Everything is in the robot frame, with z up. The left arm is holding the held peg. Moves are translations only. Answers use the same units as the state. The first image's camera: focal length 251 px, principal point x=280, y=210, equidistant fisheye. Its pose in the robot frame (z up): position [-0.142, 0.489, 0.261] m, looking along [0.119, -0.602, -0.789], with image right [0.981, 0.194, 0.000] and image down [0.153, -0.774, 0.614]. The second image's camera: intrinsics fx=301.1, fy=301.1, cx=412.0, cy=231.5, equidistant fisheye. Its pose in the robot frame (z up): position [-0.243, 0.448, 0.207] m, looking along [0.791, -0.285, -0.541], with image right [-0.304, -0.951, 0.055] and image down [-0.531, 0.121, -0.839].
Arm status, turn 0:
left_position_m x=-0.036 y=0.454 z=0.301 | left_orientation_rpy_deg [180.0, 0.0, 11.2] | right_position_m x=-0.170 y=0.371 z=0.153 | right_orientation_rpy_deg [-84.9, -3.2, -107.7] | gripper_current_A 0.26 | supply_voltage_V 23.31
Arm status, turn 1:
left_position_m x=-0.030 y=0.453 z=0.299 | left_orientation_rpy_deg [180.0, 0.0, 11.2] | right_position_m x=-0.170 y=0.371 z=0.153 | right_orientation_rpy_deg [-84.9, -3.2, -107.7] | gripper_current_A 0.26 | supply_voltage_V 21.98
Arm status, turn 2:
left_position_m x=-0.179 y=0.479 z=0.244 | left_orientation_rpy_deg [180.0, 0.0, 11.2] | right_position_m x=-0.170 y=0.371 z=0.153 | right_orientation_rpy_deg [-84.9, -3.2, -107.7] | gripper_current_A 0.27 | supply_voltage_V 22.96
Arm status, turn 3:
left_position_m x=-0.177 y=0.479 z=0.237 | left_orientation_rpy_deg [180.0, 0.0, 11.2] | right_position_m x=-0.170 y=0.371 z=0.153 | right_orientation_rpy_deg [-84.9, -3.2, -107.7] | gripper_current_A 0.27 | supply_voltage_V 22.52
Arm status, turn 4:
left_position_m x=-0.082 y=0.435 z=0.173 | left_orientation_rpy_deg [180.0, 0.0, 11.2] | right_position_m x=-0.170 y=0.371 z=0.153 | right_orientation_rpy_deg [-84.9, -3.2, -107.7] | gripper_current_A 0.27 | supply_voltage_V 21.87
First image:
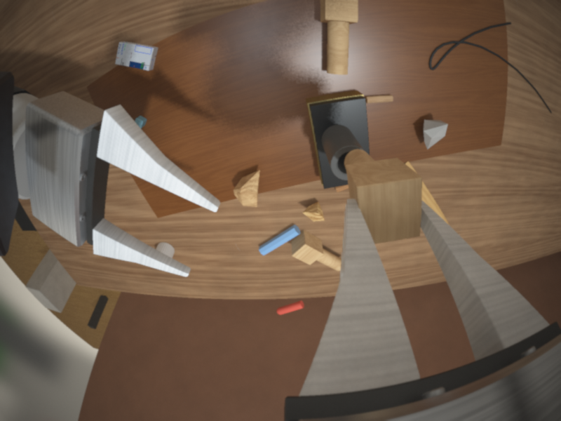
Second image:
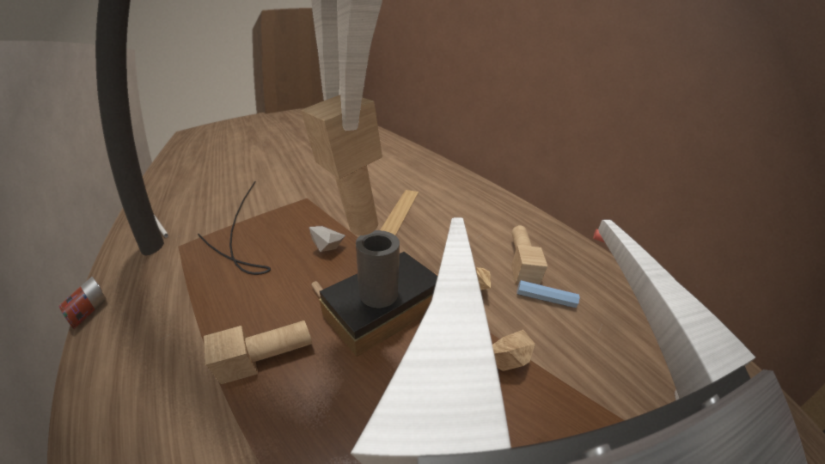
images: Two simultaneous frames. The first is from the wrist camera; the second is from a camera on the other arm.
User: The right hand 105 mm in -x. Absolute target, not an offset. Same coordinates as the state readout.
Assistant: x=-0.275 y=0.371 z=0.153

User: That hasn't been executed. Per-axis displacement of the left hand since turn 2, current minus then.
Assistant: x=0.097 y=-0.044 z=-0.071
